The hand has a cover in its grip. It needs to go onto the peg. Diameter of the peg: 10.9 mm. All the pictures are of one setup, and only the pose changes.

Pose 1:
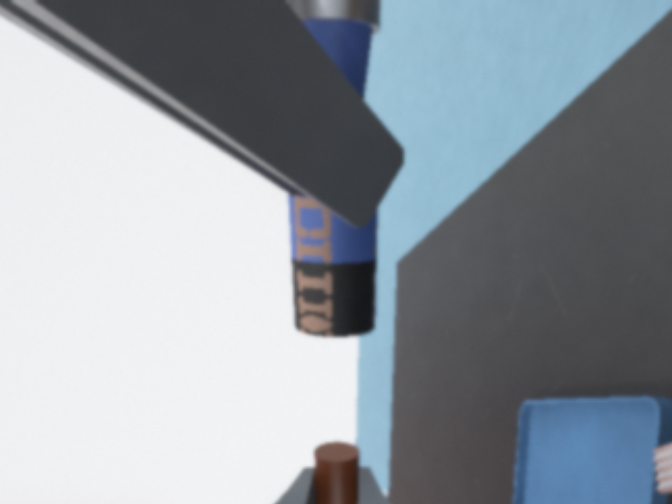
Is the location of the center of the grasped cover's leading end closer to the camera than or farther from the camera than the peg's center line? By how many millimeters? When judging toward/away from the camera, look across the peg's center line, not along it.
0.0 mm
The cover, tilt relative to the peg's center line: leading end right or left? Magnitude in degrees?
0°
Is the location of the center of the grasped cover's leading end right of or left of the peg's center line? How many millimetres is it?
0.0 mm

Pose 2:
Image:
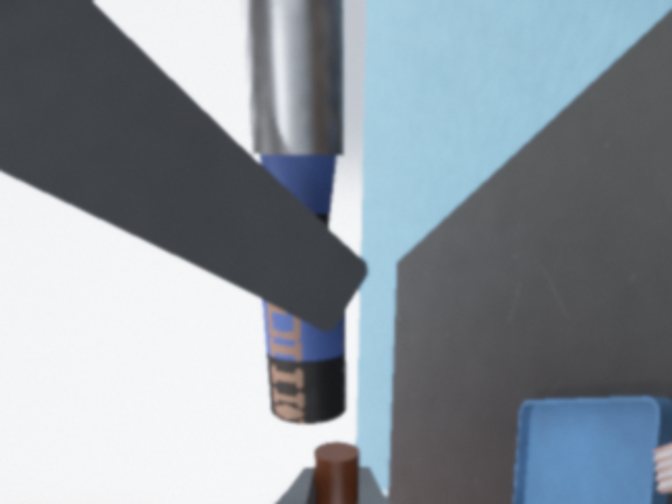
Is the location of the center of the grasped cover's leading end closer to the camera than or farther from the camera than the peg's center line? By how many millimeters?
1.5 mm closer
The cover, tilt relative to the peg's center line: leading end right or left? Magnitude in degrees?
0°
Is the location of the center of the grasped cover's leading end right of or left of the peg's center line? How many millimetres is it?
6.1 mm left

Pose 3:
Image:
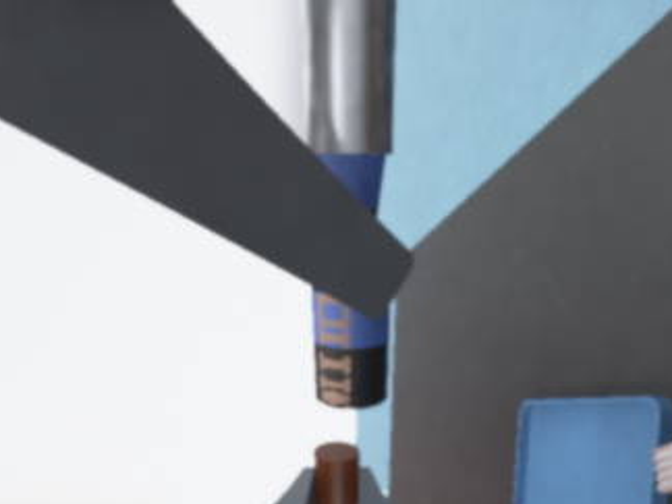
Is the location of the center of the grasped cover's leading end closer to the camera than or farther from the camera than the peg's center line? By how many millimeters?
5.8 mm farther
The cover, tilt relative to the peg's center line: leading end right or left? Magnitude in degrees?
1° right
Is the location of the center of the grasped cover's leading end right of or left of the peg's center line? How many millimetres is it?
3.6 mm right

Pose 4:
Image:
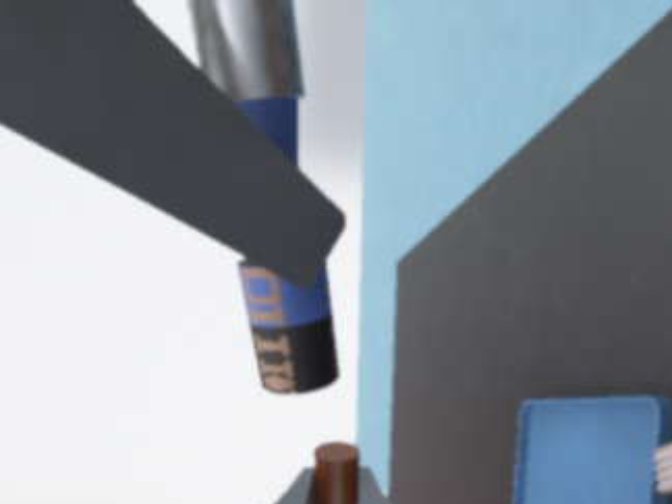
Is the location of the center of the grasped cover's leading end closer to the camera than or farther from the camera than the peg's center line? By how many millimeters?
3.3 mm closer
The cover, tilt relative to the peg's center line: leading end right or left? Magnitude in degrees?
6° right
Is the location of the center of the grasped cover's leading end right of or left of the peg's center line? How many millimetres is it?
7.4 mm left

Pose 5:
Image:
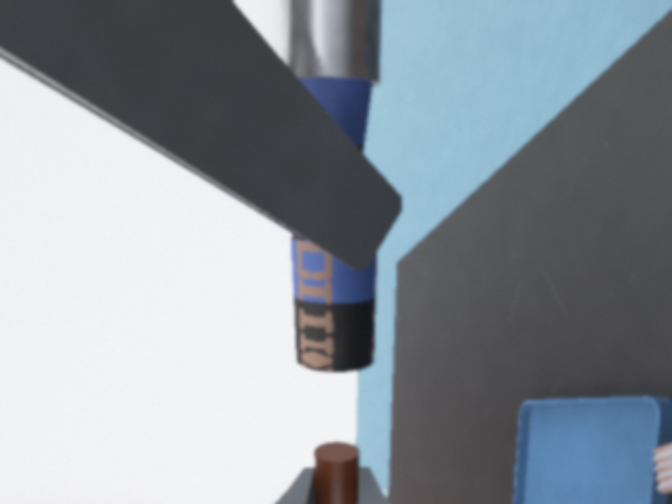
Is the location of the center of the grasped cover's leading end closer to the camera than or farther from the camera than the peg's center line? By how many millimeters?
0.0 mm
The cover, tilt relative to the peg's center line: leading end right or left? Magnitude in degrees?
0°
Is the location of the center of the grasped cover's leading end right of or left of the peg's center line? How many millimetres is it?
0.1 mm left

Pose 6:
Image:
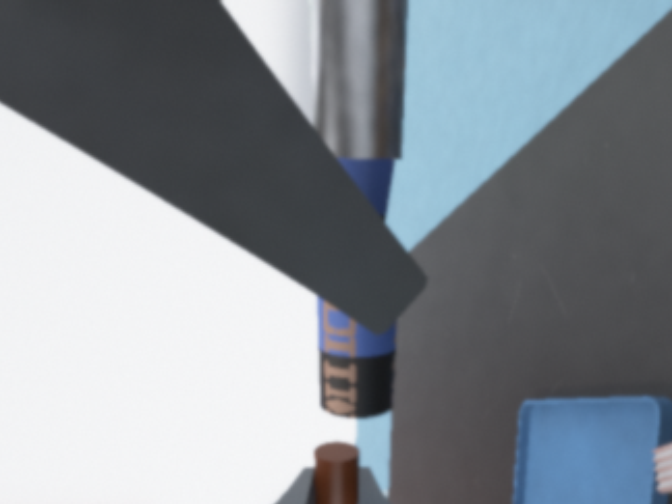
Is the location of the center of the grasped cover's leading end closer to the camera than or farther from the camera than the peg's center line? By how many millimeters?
2.3 mm farther
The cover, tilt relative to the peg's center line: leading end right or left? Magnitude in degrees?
0°
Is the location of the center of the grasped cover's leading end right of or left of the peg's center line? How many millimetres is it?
4.6 mm right

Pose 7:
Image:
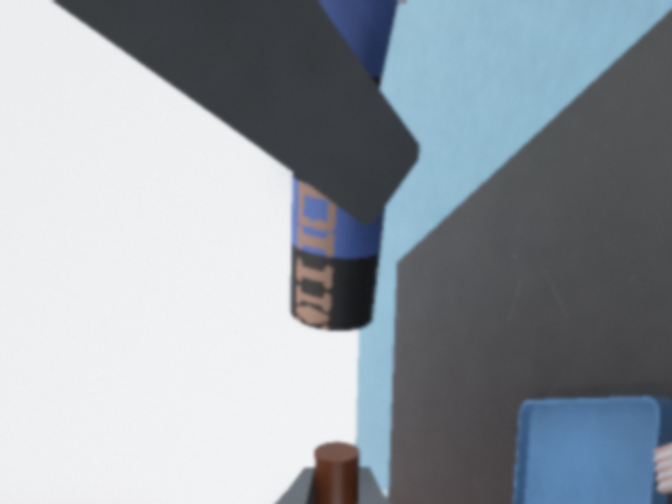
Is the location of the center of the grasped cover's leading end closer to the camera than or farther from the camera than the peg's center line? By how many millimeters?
2.1 mm closer
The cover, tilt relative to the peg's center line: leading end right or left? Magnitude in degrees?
5° left
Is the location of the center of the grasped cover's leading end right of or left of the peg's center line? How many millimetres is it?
0.7 mm left

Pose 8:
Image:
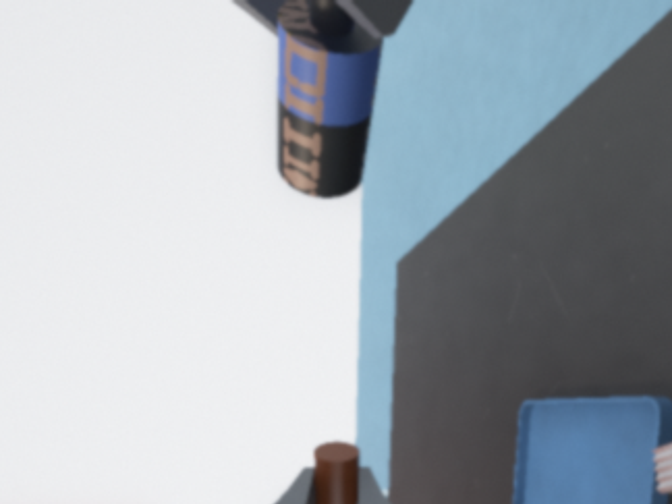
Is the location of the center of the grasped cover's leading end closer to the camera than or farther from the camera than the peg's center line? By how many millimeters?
9.8 mm farther
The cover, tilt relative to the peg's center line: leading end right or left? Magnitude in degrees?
6° left
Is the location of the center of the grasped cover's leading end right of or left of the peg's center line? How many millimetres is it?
2.4 mm left
